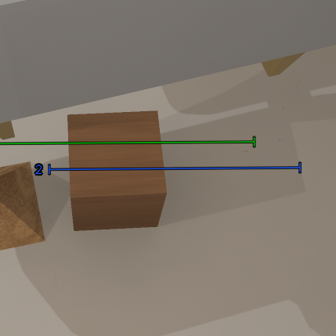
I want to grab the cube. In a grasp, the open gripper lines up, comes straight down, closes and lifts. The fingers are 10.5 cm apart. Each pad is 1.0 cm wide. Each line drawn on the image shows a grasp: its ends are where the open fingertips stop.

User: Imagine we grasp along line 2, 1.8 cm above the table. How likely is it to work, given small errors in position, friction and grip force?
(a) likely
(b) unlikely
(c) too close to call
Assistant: a
